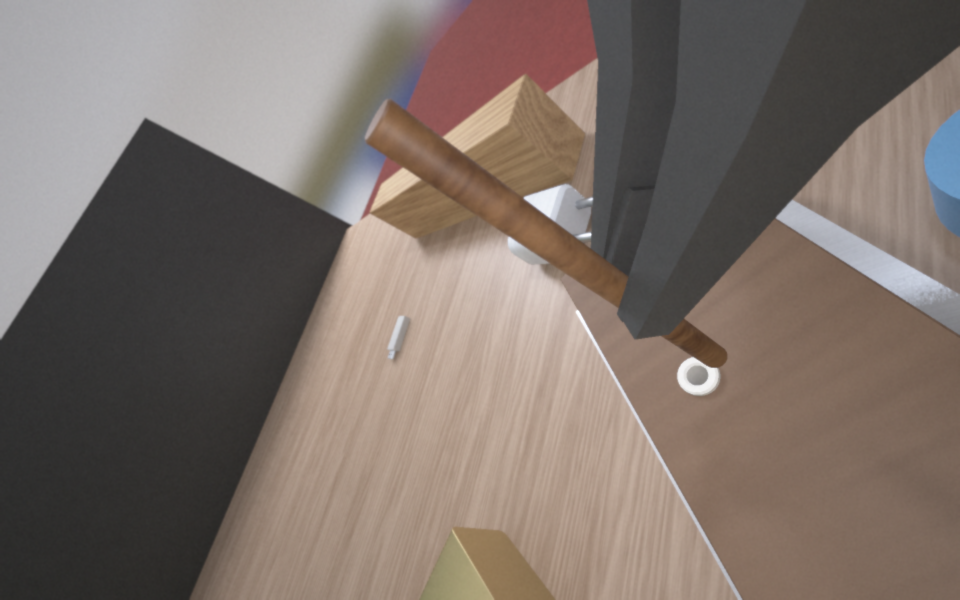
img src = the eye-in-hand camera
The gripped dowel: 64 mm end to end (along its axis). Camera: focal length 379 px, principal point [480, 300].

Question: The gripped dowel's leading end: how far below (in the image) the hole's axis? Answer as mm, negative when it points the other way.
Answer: 3.1
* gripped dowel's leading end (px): [714, 356]
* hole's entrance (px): [696, 374]
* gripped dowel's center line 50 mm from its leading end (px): [500, 206]
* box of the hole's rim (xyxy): [685, 364, 707, 385]
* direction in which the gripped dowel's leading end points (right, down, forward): [0.76, 0.38, 0.53]
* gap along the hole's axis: 12.1 mm
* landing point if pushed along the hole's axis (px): [742, 376]
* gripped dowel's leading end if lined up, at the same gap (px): [666, 356]
